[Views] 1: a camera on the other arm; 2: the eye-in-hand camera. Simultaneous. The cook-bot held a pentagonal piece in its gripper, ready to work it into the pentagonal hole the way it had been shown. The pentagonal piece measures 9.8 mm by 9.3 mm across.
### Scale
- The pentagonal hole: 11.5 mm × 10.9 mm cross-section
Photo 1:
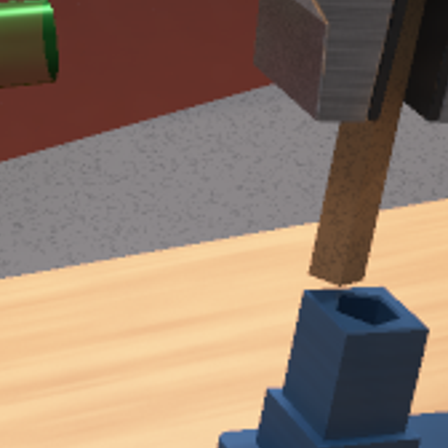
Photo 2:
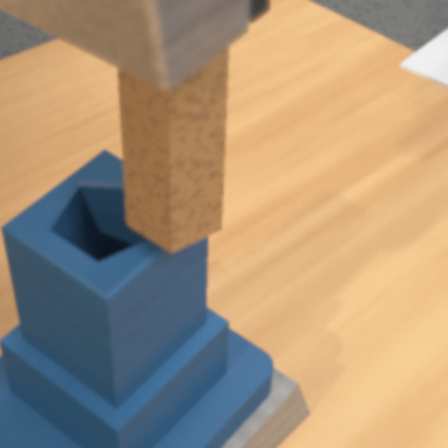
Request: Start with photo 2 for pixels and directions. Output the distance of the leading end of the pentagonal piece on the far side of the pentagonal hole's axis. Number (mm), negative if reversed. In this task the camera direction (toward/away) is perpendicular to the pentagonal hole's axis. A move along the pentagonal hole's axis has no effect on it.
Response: -3.1
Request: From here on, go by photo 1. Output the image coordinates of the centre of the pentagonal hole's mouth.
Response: (366, 307)
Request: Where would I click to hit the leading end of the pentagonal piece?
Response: (334, 273)
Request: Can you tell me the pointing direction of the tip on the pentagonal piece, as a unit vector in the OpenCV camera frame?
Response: [-0.18, 0.94, 0.31]
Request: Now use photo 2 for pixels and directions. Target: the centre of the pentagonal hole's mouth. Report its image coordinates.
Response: (105, 216)
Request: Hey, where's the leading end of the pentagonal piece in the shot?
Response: (175, 216)
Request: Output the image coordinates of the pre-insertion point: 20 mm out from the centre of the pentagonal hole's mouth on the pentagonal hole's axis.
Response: (93, 67)
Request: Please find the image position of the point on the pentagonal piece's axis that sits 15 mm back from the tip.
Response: (174, 103)
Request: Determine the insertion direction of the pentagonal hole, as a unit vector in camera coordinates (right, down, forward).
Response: [0.00, 0.70, 0.72]
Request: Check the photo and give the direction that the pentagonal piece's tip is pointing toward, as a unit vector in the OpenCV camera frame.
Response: [0.00, 0.70, 0.72]
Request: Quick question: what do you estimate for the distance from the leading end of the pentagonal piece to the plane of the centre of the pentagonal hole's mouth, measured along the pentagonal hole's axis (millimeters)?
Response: 2.8 mm
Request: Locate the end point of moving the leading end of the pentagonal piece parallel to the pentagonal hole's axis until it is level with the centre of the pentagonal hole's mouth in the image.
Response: (175, 234)
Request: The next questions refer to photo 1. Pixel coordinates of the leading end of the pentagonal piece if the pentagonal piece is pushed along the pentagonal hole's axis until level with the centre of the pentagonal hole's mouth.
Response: (330, 288)
